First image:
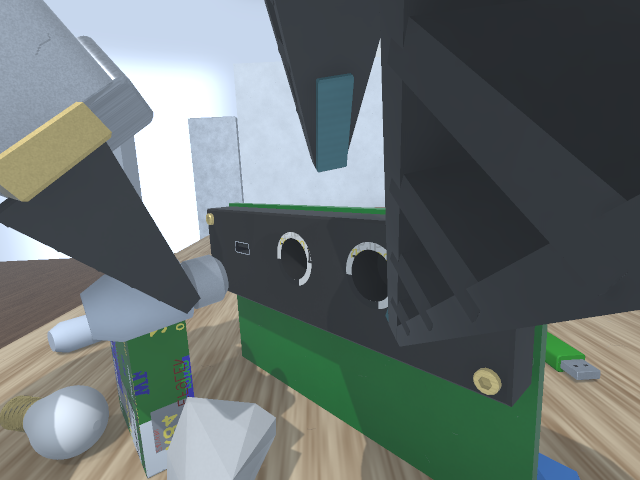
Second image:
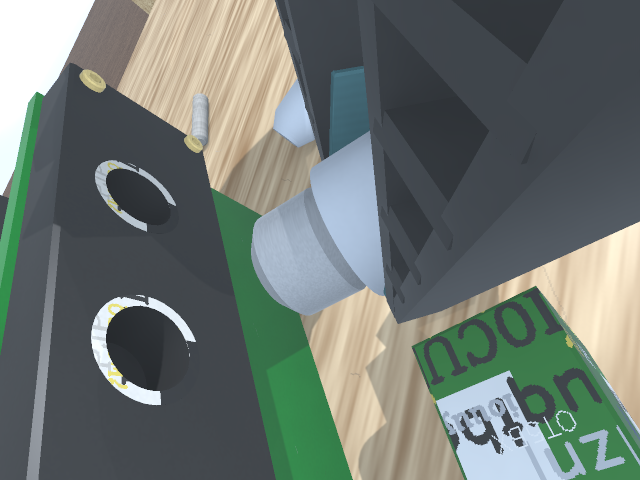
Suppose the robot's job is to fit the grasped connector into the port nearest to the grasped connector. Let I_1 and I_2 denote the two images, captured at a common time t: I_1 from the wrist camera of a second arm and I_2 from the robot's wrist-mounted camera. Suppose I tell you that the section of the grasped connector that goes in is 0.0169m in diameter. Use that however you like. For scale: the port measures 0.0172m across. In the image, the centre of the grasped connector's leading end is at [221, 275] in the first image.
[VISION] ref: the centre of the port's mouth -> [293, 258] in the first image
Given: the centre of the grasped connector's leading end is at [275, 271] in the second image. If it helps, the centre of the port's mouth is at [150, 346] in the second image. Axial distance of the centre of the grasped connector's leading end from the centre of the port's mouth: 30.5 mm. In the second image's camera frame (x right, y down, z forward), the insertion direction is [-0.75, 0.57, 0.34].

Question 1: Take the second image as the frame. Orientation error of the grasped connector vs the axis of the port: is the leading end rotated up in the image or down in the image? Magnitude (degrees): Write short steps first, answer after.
Leading end at [275, 271]
10 mm back along its center line: [329, 242]
If it were straight, that would be at [323, 234]
The difference has a component of 8.9 px down in the image
At about 6.74 px/mm, that's 8.9 / 6.74 = 1.3 mm
Its rear end leans asin(1.3 / 10) = 7° that way, so its leading end points up in the image
=> up, 7 deg
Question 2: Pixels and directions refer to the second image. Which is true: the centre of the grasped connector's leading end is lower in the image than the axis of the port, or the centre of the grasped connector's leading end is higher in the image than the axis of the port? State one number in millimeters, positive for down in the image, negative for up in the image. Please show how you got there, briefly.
Leading end at [275, 271], port at [150, 346]
Gap along the axis ≈ 30.5 mm
Pushed straight in, it lands at [156, 363]
Its miss has a component of 17.1 px down in the image
Scale that way ≈ 5.48 px/mm
Offset = 17.1 / 5.48 = 3.1 mm
=> 3.1
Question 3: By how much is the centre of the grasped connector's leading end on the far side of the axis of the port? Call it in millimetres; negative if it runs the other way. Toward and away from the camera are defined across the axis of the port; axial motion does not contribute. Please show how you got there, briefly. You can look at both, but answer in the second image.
The second image: leading end at [275, 271], port at [150, 346]
The first image: leading end at [221, 275], port at [293, 258]
Let g be the gap along the axis, d the offset away from the second image's camera, and s the offset downward in the second image
s ≈ 3.1 mm
In the second image it looks 20.3 mm out along the axis: 0.7 g + 0.71 d - 0.02 s = 20.3
In the first image it looks 26.5 mm out along the axis: 0.8 g - 0.25 d + 0.54 s = 26.5
Solving: g = 30.6 mm, d = -1.5 mm
=> -1.5
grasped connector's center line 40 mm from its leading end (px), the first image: [93, 314]
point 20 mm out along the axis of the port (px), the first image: [251, 268]
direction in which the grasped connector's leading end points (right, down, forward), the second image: [-0.82, 0.47, 0.32]
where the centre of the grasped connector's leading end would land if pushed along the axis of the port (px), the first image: [288, 259]
